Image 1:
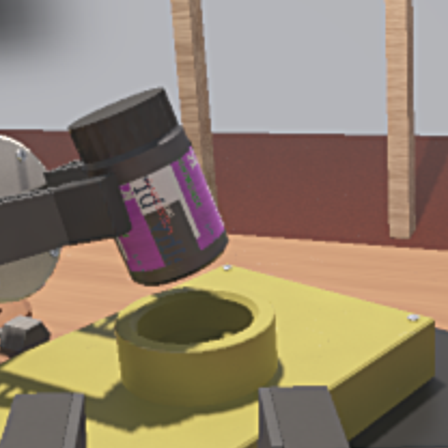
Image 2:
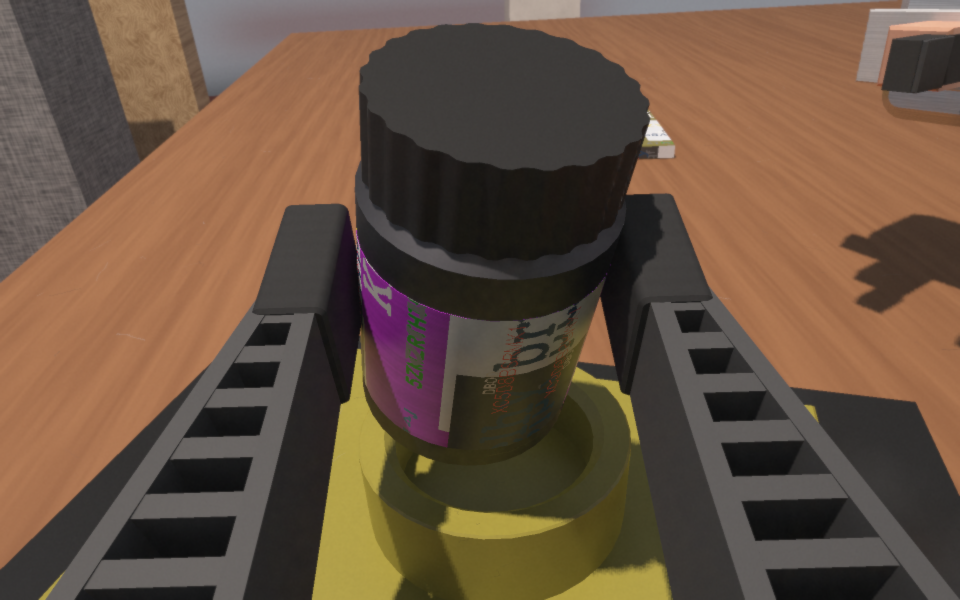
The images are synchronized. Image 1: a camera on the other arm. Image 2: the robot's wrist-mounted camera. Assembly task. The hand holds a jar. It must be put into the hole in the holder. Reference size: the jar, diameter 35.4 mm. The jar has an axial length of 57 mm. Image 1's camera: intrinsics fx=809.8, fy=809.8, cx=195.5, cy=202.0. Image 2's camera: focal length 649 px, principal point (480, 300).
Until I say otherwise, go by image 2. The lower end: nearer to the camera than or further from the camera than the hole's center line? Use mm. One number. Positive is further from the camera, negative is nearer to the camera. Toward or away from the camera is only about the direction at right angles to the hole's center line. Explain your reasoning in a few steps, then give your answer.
Image 2: lower end at (464, 382), hole at (493, 426)
Image 1: lower end at (182, 263), hole at (194, 315)
Let g be the gap along the axis, d the offset away from image 2's camera, and s the offset to the right in image 2
s ≈ -5.0 mm
In image 2 it looks 7.8 mm out along the axis: 0.74 g + 0.67 d + 0.02 s = 7.8
In image 1 it looks 17.7 mm out along the axis: 0.92 g - 0.21 d - 0.35 s = 17.7
Solving: g = 16.0 mm, d = -5.9 mm
Final answer: -5.9
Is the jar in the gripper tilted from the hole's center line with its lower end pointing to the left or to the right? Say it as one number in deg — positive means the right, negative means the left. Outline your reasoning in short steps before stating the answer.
Lower end at (464, 382)
50 mm back along its center line: (499, 136)
If it were straight, that would be at (444, 95)
The difference has a component of 51.3 px to the right
At about 7.67 px/mm, that's 51.3 / 7.67 = 6.7 mm
Its top leans asin(6.7 / 50) = 8° that way, so its lower end points to the left
Final answer: -8
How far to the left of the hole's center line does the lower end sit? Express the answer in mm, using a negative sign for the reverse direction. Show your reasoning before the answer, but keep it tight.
Lower end at (464, 382), hole at (493, 426)
Gap along the axis ≈ 16.0 mm
Pushed straight in, it lands at (468, 448)
Its miss has a component of 26.0 px to the left
Scale that way ≈ 5.15 px/mm
Offset = 26.0 / 5.15 = 5.0 mm
Final answer: 5.0
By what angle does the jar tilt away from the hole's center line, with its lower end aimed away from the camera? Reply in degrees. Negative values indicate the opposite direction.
15
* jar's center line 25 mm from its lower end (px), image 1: (153, 196)
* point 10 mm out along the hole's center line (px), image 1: (191, 287)
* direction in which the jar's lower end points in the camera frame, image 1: [0.37, 0.90, 0.25]
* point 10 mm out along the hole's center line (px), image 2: (491, 386)
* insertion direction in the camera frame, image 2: [0.04, 0.86, 0.51]
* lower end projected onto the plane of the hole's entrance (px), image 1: (186, 307)
